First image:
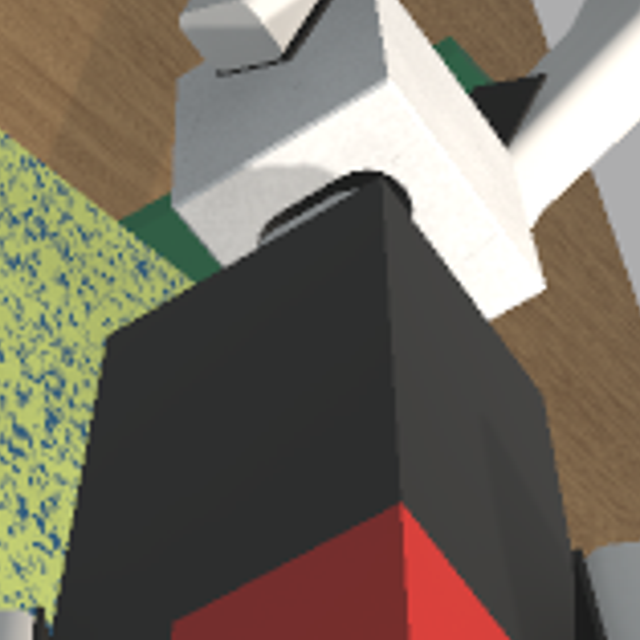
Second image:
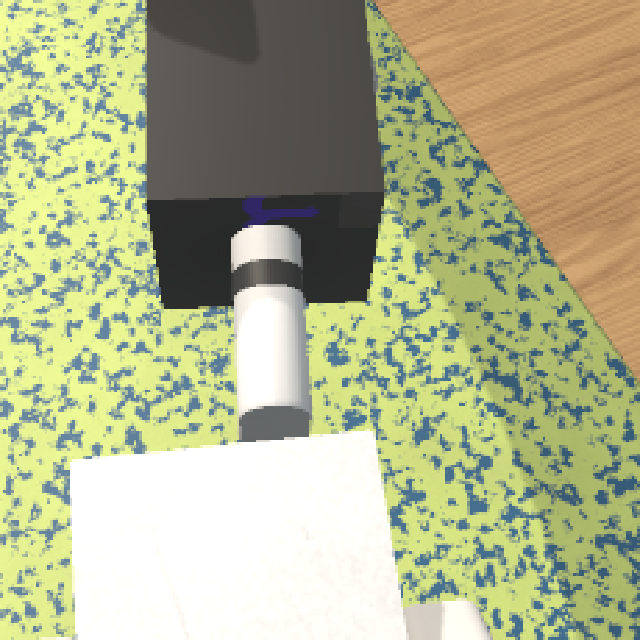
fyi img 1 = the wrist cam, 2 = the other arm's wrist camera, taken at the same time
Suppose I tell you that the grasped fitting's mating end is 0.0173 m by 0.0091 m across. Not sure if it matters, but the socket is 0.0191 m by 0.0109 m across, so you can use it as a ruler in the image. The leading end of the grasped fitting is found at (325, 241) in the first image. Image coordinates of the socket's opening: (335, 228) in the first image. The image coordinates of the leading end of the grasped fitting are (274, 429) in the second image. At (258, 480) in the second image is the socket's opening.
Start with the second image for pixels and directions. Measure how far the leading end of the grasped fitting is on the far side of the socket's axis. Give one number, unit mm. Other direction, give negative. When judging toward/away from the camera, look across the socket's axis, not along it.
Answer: 0
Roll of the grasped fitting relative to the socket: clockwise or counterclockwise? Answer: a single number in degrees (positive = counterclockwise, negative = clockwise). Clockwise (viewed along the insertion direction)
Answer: +0.1
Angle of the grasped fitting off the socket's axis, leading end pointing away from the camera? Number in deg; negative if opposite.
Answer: -0.8
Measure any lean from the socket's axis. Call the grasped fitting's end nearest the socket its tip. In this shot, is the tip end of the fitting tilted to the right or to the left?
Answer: It's tilted to the left.
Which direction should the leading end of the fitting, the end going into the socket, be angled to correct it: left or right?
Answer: right
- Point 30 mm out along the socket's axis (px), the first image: (350, 392)
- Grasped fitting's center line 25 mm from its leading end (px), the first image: (325, 370)
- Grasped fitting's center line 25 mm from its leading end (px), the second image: (264, 249)
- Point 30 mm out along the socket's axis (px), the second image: (233, 260)
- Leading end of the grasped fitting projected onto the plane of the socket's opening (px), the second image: (280, 478)
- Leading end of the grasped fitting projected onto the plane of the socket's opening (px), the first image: (322, 211)
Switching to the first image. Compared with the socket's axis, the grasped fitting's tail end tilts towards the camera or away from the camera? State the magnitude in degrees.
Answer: Towards, 3.1°
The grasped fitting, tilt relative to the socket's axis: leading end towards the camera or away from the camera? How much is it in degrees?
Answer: Away, 3.1°
